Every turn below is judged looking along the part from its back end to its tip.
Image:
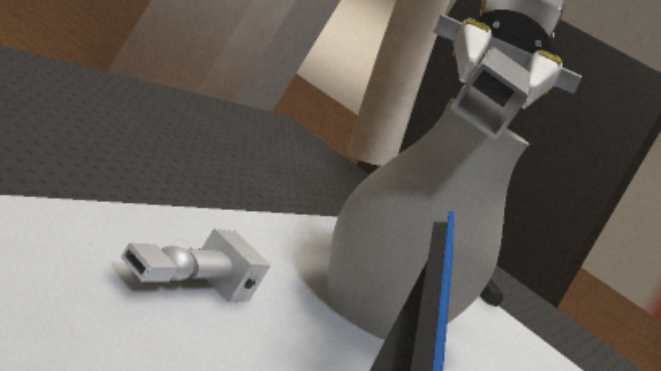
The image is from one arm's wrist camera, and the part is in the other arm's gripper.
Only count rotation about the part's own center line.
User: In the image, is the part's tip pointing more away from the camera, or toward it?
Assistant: toward
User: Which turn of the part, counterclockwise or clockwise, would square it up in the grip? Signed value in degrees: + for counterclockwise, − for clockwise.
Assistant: -12
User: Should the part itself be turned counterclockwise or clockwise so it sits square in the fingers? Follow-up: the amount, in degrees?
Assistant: clockwise, 12°
